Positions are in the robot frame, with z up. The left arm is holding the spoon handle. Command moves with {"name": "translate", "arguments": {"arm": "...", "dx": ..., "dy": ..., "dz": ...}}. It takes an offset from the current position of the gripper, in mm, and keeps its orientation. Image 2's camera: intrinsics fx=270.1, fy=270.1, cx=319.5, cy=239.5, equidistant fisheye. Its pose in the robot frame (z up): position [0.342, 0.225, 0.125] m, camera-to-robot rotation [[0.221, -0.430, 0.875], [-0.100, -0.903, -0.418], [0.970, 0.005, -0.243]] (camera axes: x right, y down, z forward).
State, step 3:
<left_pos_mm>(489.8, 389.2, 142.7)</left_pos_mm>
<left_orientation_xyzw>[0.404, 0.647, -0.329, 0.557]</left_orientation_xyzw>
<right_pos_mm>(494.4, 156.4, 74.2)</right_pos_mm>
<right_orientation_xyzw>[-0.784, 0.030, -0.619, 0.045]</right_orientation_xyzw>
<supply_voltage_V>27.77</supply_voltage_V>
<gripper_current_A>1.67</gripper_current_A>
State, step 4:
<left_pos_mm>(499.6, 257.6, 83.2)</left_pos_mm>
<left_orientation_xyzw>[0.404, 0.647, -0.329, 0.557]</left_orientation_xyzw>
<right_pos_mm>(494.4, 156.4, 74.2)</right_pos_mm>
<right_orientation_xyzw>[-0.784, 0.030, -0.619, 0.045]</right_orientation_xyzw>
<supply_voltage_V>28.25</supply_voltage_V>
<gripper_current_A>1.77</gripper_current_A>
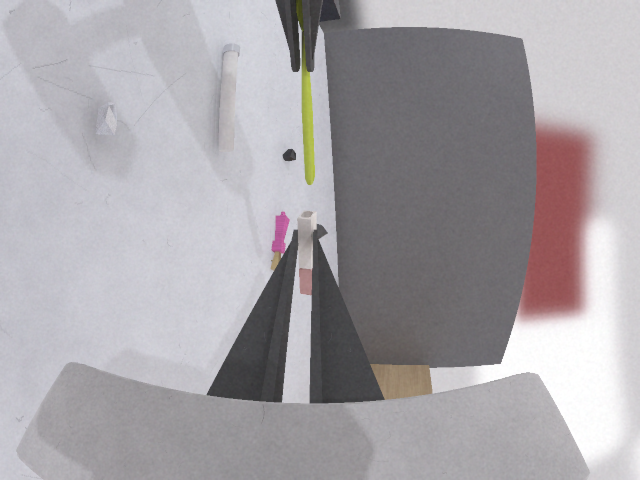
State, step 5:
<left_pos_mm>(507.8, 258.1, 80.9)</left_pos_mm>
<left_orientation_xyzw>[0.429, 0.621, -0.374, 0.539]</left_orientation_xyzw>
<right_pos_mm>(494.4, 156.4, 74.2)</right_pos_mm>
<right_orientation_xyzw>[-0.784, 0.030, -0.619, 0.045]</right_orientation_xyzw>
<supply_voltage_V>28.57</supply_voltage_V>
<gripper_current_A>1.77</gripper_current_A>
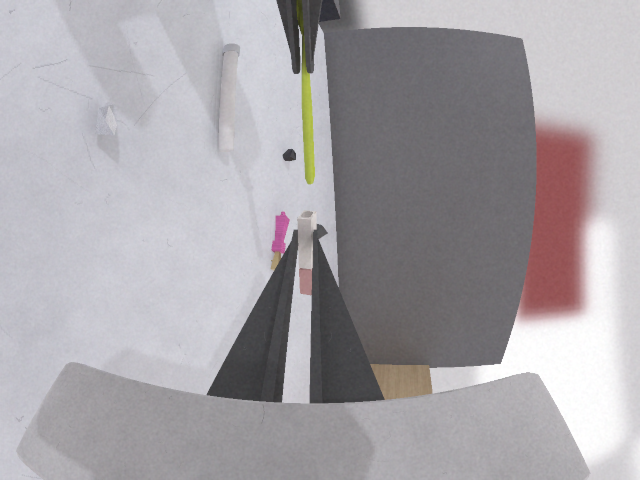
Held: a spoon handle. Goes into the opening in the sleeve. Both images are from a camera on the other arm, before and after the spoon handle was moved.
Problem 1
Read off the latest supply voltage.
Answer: 28.57 V
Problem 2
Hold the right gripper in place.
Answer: {"name": "translate", "arguments": {"arm": "right", "dx": 0.0, "dy": 0.0, "dz": 0.0}}
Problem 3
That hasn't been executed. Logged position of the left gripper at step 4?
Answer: (499.6, 257.6, 83.2)
